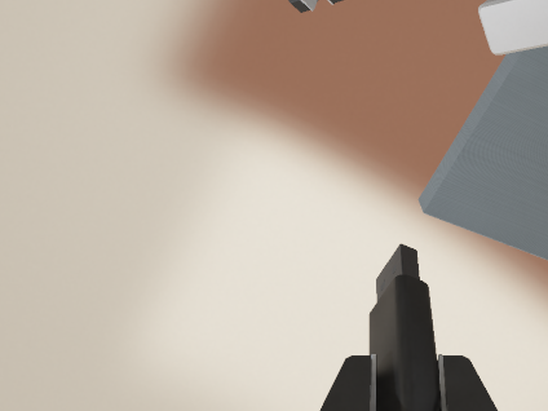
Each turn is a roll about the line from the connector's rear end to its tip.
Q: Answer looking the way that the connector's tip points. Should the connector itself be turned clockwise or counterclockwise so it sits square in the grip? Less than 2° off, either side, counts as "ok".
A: counterclockwise
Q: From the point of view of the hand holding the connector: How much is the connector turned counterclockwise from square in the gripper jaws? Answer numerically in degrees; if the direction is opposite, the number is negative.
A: -29
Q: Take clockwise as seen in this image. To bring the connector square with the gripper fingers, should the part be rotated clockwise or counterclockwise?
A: counterclockwise
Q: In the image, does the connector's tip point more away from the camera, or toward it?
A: away
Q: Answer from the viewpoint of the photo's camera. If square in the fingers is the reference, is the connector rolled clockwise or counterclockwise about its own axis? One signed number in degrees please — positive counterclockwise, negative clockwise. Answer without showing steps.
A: -29
